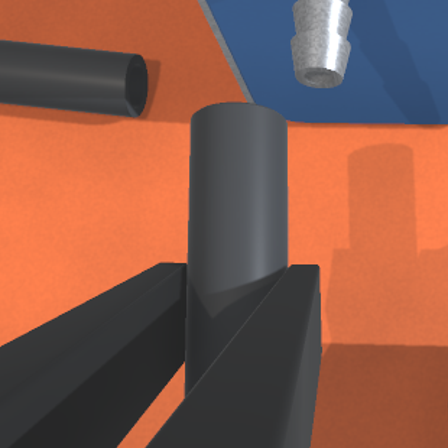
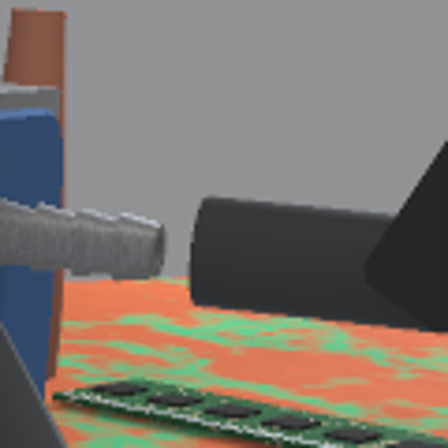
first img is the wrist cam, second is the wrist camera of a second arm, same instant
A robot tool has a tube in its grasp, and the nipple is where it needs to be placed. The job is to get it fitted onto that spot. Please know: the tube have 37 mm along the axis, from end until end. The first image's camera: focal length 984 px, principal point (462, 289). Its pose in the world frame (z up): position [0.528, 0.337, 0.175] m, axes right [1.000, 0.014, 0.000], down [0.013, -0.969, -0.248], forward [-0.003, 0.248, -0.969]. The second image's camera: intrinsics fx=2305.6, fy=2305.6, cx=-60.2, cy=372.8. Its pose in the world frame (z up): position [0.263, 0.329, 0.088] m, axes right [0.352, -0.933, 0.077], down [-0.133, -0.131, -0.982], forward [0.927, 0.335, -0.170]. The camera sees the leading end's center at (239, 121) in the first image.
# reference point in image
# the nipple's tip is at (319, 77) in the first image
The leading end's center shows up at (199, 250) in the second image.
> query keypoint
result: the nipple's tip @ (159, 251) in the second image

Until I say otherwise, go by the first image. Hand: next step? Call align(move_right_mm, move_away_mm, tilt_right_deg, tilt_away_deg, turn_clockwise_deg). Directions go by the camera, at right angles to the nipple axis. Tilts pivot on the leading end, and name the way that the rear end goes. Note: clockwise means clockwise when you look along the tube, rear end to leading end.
align(9.4, -0.3, -3, 1, 0)
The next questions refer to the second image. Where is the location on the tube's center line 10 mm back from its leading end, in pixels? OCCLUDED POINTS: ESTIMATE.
(294, 260)
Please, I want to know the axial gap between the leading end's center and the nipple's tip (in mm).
6.9 mm
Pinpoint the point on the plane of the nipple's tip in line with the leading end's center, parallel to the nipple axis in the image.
(137, 243)
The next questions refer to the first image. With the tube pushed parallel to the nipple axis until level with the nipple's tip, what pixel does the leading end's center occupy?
(243, 70)
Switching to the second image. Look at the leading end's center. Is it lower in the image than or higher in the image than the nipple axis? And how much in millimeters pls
Higher, 0.6 mm
